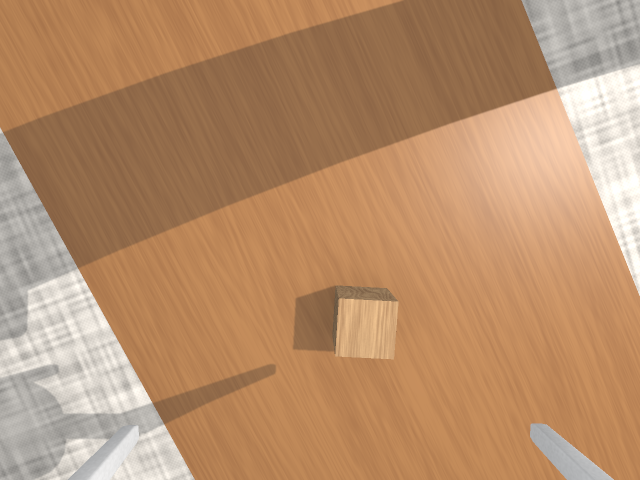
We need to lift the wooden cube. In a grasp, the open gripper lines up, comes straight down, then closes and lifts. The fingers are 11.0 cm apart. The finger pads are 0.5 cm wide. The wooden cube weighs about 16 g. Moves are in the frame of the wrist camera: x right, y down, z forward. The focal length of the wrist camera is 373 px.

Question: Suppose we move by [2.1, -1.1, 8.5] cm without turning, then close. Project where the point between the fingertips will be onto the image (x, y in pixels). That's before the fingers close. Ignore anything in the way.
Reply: [370, 323]

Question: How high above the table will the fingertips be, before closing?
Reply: 2.6 cm

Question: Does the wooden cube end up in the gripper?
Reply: Yes

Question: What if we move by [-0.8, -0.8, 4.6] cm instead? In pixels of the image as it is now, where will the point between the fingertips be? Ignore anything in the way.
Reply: [311, 351]

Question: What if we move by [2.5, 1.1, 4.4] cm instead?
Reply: [394, 402]

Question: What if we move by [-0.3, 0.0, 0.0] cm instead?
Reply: [323, 431]

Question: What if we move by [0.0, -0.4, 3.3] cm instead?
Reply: [331, 375]

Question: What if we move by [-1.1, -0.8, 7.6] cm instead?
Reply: [306, 333]

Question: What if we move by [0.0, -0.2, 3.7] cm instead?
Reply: [331, 375]

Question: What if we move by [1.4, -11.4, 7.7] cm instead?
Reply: [357, 117]
